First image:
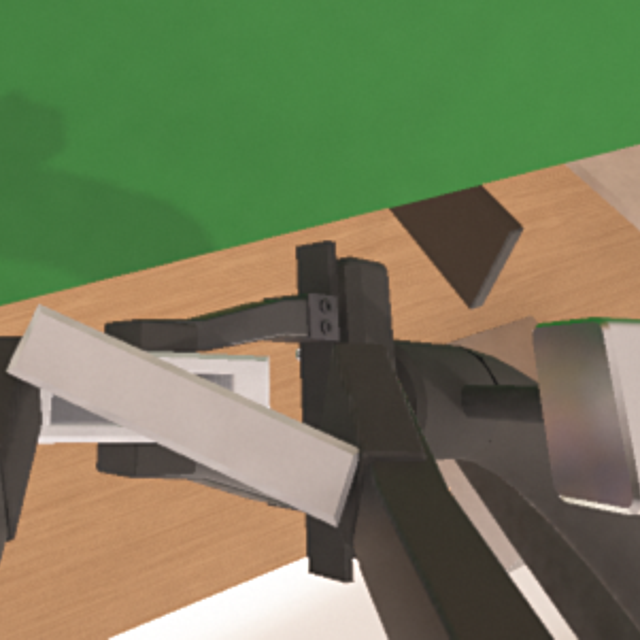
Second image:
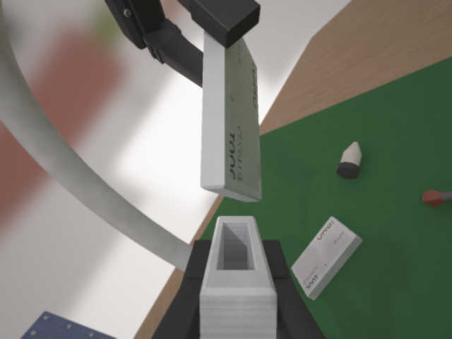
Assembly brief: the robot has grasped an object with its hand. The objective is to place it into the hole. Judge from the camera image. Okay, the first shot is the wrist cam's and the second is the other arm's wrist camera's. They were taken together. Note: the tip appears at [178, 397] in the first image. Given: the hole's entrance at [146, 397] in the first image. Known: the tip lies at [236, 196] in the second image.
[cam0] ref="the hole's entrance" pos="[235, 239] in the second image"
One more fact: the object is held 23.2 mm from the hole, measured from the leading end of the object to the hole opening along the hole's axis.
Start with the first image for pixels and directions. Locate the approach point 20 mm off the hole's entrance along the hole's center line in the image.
[169, 399]
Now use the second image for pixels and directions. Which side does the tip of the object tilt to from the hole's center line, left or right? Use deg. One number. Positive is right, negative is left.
1
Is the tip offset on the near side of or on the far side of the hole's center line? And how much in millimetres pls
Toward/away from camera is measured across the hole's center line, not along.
1.7 mm to the near side
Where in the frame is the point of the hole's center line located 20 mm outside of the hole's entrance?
[235, 201]
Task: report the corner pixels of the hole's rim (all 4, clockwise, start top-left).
[223, 221], [247, 221], [255, 269], [217, 269]
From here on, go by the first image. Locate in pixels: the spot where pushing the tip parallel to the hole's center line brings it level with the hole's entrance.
[152, 396]
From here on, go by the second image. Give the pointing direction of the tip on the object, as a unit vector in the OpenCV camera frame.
[0.01, 0.97, -0.24]
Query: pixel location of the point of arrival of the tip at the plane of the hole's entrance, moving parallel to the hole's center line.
[236, 240]
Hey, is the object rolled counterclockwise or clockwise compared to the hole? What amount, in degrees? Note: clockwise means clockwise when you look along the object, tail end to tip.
22° clockwise
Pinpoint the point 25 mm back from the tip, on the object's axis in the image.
[236, 149]
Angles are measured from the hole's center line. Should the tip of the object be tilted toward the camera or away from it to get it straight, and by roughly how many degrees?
Away from the camera, 20°
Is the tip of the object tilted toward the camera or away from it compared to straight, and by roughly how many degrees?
Toward the camera, 20°
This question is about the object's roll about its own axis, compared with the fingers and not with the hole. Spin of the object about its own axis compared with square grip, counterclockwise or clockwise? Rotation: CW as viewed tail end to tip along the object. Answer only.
clockwise
